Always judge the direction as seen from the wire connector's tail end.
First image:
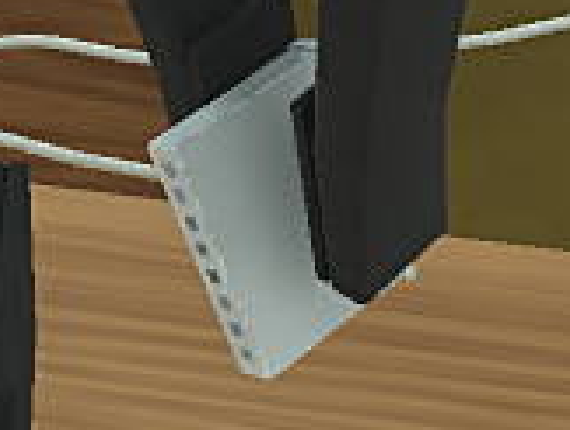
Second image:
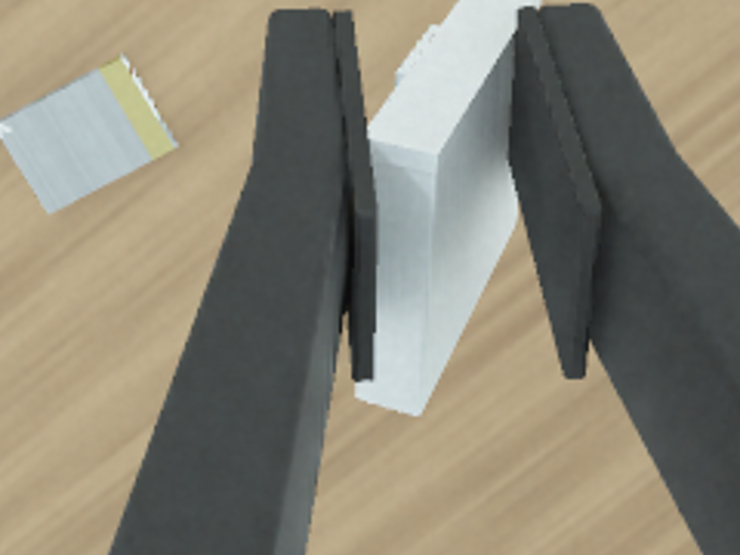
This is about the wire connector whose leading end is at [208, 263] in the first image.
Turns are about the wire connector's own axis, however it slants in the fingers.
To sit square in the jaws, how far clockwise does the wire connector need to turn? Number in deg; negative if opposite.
-24
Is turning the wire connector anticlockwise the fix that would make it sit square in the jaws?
Yes
